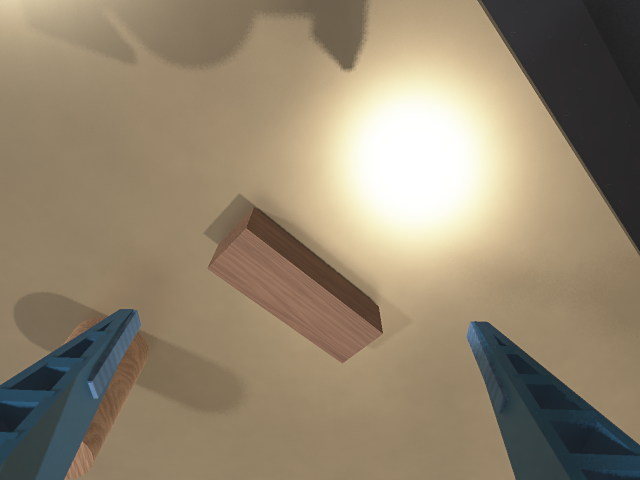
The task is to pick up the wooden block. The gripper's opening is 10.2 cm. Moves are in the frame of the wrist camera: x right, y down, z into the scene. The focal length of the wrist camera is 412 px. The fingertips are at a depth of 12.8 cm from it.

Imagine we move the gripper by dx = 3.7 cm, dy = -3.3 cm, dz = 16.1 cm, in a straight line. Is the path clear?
No

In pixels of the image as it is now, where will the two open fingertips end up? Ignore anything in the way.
(293, 227) and (438, 232)

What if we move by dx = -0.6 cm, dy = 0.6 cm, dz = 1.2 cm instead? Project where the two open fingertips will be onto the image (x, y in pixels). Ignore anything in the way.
(136, 328) and (437, 339)

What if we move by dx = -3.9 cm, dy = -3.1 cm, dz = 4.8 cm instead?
(97, 222) and (336, 230)

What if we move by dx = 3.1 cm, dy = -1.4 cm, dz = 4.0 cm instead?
(257, 264) and (507, 273)

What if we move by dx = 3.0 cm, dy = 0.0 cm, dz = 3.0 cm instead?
(252, 302) and (519, 312)
